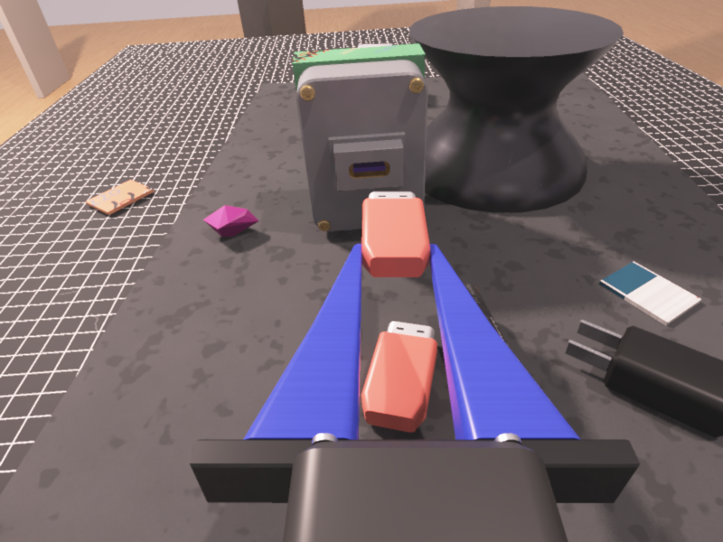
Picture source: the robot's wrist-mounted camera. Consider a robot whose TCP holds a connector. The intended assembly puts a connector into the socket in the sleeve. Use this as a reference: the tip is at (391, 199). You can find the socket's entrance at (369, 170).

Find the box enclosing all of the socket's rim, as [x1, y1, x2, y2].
[348, 160, 390, 179]

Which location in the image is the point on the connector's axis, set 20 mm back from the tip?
(393, 227)

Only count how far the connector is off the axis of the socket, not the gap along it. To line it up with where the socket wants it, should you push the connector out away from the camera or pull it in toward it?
Push out

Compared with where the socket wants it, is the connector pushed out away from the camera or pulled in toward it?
Pulled in

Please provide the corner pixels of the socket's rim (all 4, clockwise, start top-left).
(348, 163), (390, 160), (390, 176), (349, 179)

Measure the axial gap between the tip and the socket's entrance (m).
0.0370

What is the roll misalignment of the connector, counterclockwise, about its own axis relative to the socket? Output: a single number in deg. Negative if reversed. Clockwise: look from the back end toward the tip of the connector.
-2

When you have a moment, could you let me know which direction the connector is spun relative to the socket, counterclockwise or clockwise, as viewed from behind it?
Clockwise

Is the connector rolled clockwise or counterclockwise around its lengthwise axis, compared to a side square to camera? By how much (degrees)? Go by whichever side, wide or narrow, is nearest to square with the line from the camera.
5 degrees clockwise

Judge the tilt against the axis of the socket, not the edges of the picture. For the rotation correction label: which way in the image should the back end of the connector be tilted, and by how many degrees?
Right, 4°
